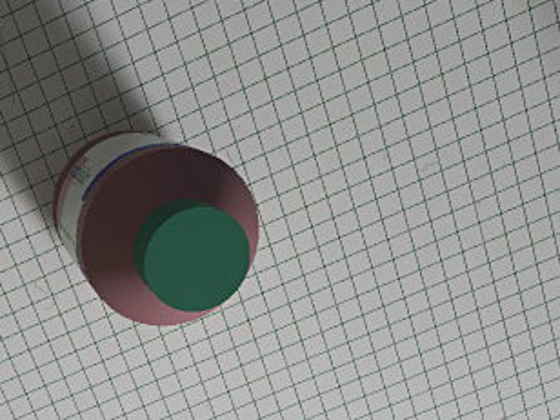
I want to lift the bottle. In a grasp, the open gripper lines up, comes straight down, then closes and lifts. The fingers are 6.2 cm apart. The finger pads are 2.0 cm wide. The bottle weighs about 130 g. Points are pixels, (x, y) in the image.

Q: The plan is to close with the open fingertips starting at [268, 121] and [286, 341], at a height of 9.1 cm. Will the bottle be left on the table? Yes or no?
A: Yes
